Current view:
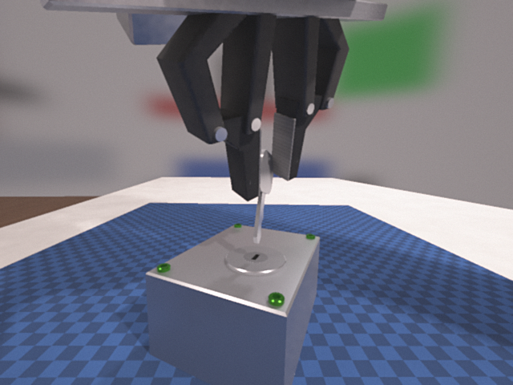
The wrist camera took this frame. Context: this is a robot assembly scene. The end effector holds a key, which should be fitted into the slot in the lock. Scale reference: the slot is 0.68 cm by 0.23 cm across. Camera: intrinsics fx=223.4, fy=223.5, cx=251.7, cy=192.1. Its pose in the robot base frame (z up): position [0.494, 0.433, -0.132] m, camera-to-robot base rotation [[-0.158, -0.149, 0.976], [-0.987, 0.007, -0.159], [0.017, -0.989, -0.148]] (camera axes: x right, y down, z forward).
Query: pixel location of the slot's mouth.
(255, 257)
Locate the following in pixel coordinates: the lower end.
(256, 243)
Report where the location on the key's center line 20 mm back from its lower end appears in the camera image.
(261, 203)
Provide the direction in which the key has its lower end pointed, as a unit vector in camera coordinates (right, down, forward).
[-0.12, 0.99, -0.09]
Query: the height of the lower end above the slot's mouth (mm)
8.1
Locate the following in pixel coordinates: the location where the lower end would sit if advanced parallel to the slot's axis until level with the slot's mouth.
(256, 258)
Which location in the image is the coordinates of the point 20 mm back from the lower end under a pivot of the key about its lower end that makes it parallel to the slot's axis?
(257, 203)
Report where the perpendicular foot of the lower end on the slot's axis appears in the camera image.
(255, 242)
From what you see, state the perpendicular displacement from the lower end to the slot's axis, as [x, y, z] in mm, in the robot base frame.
[1.4, 0.0, 0.0]
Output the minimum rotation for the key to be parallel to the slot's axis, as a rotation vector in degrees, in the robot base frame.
[-8, -13, 0]
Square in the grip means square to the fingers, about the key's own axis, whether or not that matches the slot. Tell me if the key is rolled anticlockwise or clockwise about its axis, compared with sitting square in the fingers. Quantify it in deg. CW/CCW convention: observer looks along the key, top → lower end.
Can't tell exactly from this view: probably between 16° anticlockwise and 52° anticlockwise. A closer look or another angle would help.
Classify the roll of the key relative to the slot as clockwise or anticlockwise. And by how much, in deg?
Can't tell exactly from this view: probably between 21° clockwise and 15° anticlockwise. I'd look again from closer, or from another side.
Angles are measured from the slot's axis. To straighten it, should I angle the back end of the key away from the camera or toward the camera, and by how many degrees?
Toward the camera, 14 degrees
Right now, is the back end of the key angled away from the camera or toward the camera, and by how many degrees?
Away from the camera, 14 degrees
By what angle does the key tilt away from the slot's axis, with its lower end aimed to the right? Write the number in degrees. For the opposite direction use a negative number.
-6
